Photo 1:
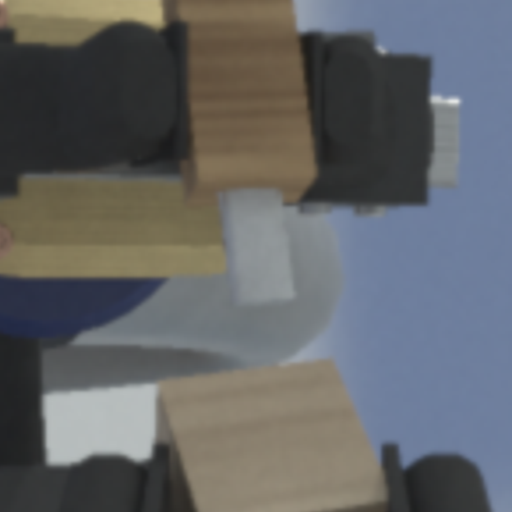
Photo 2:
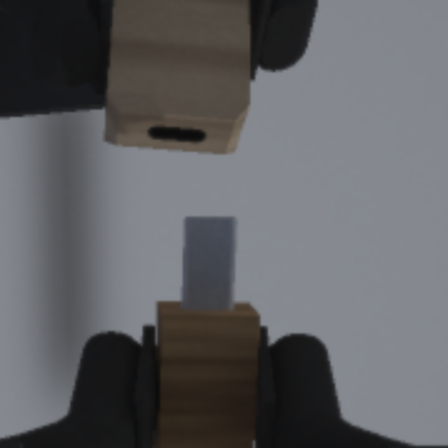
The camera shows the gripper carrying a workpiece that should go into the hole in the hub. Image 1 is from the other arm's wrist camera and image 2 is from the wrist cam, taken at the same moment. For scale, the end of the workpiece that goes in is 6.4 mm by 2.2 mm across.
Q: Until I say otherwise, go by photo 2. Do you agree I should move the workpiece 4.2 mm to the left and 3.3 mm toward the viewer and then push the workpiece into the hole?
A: No. Swing the workpiece's rear end 35° toward the viewer, pivoting on its tip. Then make that move, and slide it straight in.

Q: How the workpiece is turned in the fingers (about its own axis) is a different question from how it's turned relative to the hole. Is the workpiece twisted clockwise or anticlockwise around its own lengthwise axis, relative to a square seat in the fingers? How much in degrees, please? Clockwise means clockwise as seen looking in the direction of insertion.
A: Clockwise, 7°
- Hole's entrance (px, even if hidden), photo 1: [241, 396]
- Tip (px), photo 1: [263, 302]
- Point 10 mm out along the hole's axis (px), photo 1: [215, 325]
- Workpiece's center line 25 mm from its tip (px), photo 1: [233, 59]
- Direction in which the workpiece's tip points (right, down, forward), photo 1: [0.12, 0.99, -0.12]
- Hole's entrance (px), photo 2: [177, 134]
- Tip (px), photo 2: [210, 217]
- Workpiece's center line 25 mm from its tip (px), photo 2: [203, 416]
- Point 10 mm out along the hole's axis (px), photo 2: [175, 206]
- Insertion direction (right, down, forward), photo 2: [0.02, -0.92, 0.40]
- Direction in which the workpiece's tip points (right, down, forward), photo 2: [0.03, -0.98, -0.20]
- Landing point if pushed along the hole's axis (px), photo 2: [211, 149]
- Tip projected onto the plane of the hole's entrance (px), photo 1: [290, 369]

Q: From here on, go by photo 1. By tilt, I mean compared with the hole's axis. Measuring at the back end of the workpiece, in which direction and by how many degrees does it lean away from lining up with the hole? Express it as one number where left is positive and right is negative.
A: -14°

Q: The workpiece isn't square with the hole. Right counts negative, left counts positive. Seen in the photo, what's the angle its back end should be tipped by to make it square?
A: 14°
